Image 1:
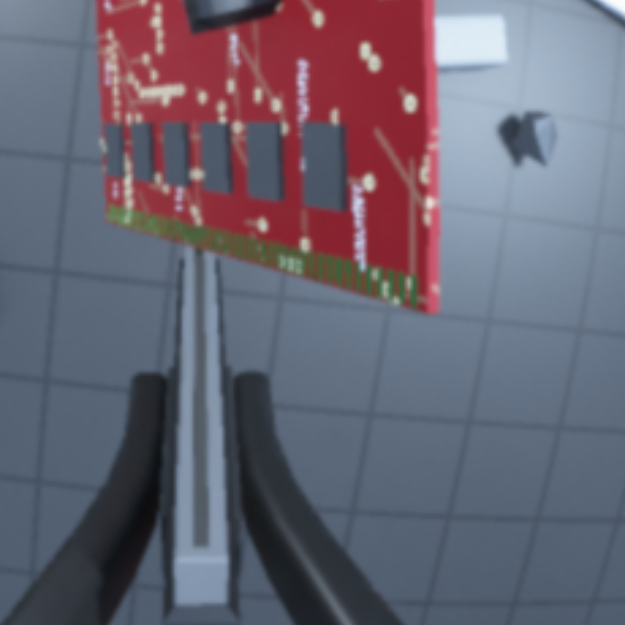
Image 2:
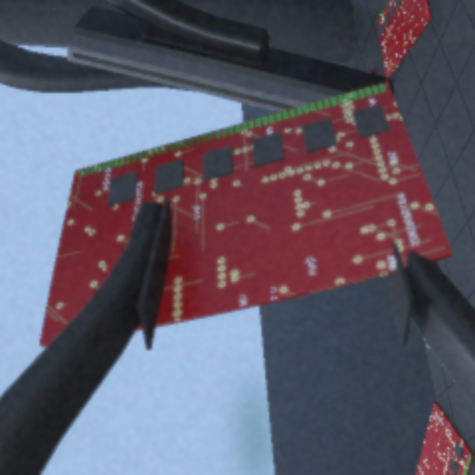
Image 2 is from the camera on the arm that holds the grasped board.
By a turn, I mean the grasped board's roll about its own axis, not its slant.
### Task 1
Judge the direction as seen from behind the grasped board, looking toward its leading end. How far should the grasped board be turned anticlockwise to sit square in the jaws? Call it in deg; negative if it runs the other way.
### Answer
-15
